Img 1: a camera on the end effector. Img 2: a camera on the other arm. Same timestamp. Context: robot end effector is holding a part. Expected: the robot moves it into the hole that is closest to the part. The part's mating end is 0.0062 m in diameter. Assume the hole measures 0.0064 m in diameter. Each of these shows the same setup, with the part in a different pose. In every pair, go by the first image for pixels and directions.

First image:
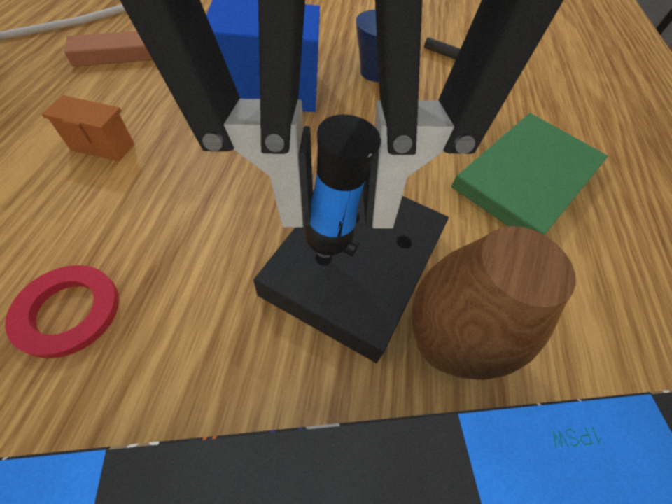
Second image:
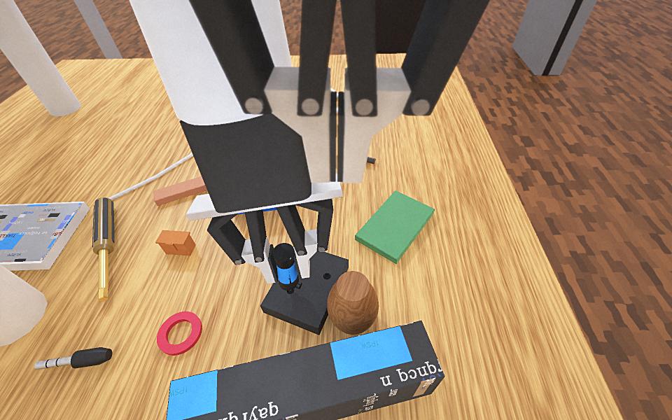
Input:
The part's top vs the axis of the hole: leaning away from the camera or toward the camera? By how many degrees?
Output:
Toward, 0.9°
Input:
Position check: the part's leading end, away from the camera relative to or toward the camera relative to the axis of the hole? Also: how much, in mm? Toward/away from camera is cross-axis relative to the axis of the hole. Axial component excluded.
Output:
0.0 mm

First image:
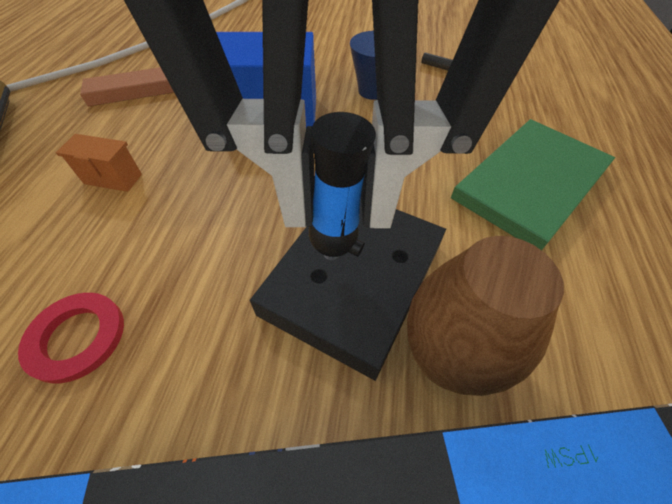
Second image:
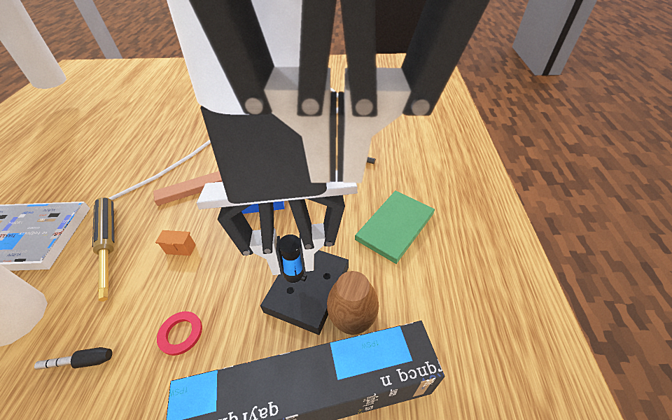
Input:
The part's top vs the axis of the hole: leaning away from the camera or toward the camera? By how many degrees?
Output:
Toward, 1.5°
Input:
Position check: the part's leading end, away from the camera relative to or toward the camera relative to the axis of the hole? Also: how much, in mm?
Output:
Away, 3.7 mm
